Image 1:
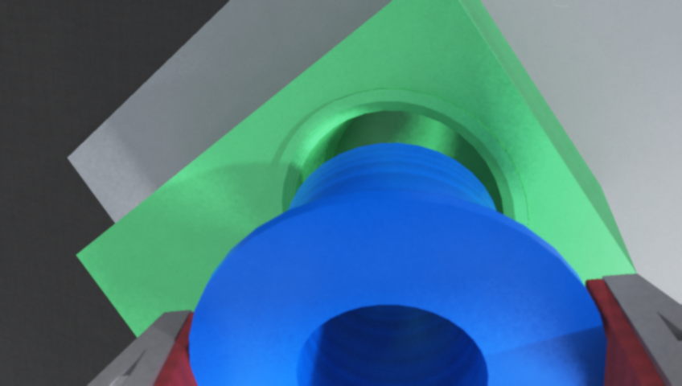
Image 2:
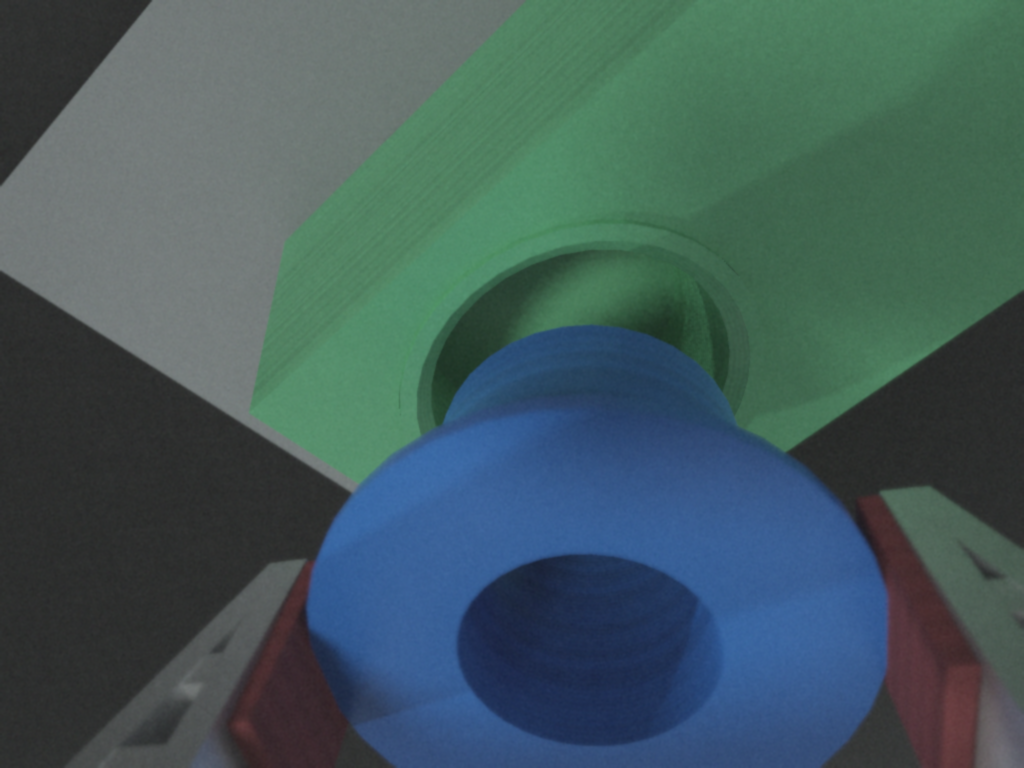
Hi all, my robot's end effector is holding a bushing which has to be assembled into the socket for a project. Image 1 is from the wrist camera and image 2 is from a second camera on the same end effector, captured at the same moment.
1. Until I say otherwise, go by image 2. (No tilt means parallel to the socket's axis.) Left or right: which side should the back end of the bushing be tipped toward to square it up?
Right

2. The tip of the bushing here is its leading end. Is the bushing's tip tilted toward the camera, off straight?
No.

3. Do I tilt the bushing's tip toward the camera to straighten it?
Yes.

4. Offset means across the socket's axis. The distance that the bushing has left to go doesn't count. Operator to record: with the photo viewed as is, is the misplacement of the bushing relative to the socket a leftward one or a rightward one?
Leftward
